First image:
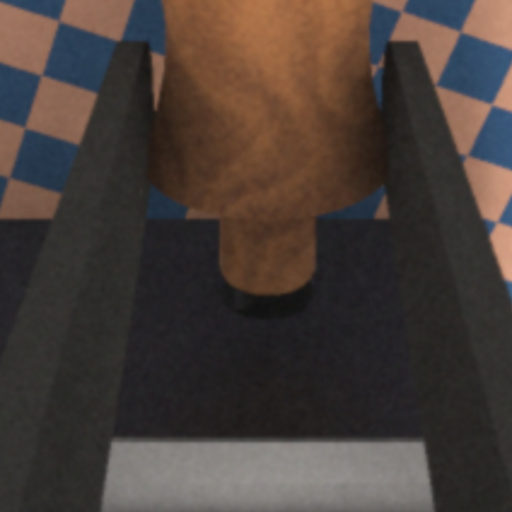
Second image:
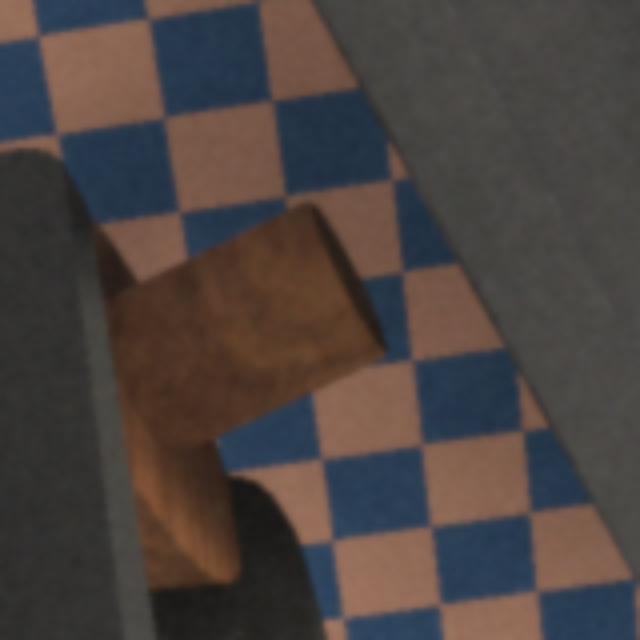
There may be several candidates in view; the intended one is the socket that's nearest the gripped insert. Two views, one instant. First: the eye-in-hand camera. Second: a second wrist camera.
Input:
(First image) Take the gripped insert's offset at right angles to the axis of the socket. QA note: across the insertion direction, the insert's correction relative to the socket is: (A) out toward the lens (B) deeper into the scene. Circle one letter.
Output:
B
